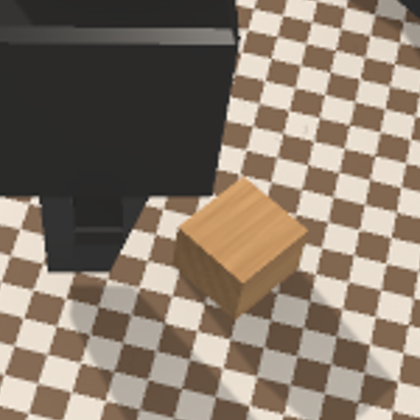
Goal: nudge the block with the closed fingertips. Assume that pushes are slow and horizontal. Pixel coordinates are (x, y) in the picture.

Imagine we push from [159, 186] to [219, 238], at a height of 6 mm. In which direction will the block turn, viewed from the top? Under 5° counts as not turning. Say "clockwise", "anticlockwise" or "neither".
neither
